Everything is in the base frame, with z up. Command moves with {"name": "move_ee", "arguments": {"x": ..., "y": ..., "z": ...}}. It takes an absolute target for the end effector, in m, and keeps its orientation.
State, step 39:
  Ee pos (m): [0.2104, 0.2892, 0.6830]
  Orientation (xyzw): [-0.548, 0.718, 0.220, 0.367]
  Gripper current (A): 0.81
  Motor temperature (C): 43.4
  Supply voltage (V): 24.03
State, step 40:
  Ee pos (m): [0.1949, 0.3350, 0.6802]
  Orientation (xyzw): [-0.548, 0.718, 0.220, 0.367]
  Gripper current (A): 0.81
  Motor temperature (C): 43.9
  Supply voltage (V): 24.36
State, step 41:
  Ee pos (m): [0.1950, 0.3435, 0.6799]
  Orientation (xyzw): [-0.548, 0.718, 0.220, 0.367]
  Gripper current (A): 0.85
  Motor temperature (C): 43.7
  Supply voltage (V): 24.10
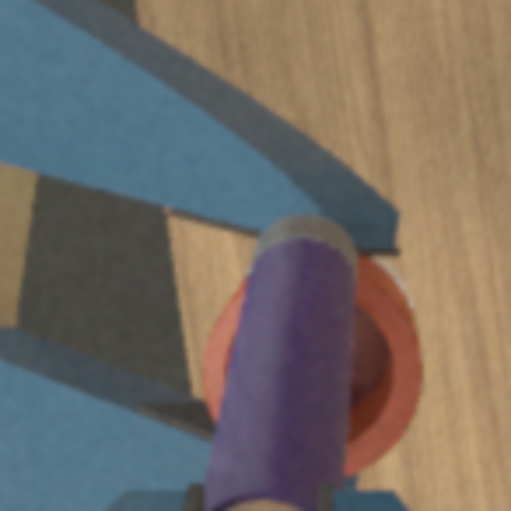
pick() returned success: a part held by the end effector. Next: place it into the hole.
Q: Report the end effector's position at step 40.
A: [0.1949, 0.3350, 0.6802]

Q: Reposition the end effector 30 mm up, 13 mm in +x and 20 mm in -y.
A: {"name": "move_ee", "arguments": {"x": 0.2080, "y": 0.3235, "z": 0.7099}}
